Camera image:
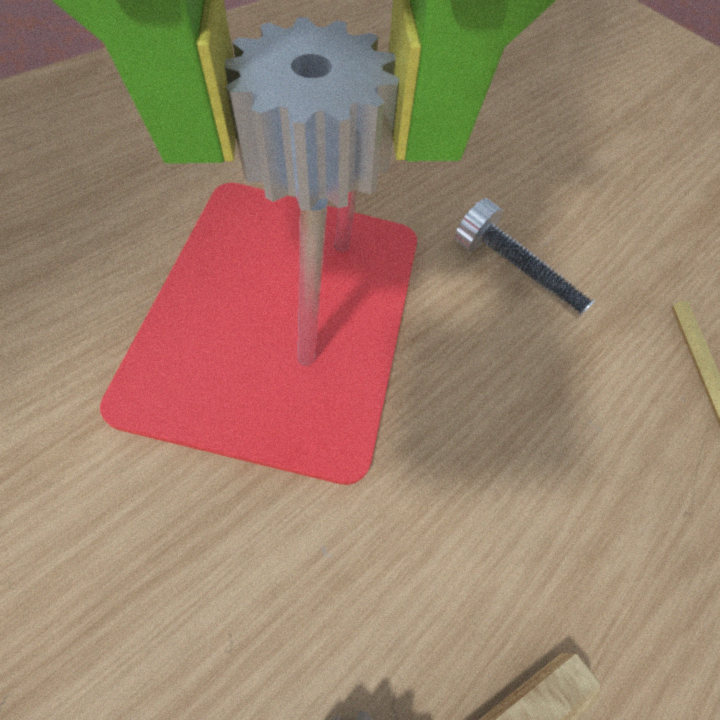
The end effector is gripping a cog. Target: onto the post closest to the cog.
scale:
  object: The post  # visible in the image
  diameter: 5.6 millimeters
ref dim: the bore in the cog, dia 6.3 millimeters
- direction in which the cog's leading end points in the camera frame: [-0.05, 0.48, 0.88]
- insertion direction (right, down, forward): [-0.13, 0.48, 0.87]
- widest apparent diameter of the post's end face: 28 px
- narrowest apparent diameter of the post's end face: 19 px
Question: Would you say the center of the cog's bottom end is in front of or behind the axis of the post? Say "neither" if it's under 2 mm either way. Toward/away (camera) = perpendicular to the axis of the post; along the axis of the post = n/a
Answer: neither
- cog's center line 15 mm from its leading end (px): (311, 75)
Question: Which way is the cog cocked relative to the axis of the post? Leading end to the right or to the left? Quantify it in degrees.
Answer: right, 4 deg
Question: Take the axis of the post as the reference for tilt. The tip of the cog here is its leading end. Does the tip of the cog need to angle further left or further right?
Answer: Further left
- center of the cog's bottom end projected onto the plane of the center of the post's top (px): (313, 200)
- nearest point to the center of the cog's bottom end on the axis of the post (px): (315, 155)
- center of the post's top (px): (313, 200)
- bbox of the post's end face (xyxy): [300, 190, 327, 210]
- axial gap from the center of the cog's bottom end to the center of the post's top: 10.7 mm
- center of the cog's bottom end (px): (315, 156)
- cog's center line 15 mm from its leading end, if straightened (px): (319, 75)
